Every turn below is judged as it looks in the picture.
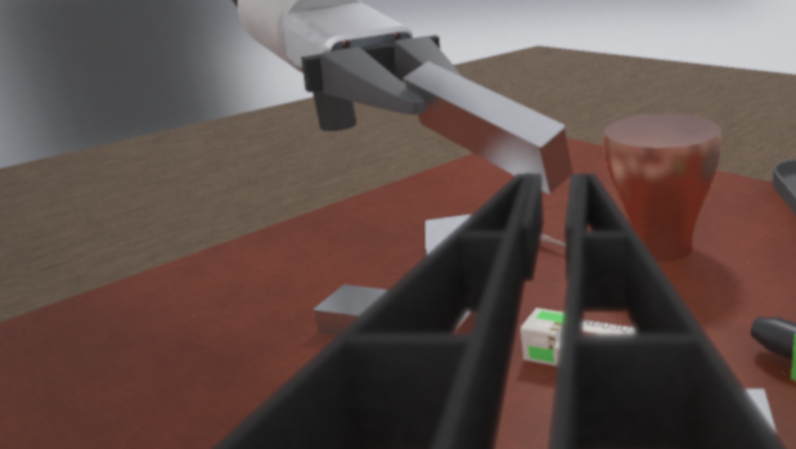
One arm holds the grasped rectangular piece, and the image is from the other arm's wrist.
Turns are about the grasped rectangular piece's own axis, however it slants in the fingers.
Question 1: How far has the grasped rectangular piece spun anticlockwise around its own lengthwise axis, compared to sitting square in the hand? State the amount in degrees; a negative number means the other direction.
+20
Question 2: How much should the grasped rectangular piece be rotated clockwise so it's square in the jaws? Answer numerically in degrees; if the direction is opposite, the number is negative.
+20
